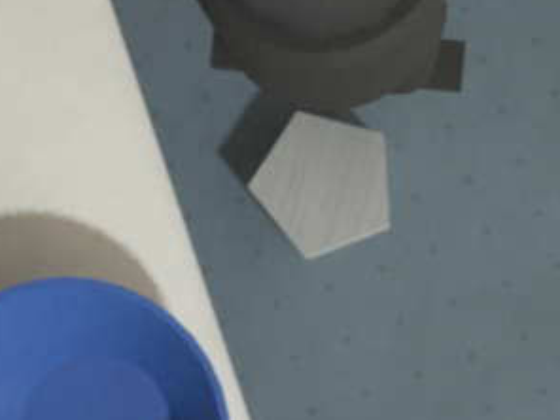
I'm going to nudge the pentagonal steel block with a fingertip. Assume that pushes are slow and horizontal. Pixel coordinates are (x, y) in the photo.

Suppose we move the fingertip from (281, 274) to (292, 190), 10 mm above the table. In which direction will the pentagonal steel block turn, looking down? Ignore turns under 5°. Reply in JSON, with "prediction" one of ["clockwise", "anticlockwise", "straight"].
{"prediction": "clockwise"}

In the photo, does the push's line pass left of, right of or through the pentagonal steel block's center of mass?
Left of it

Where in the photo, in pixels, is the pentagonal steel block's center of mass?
(326, 186)
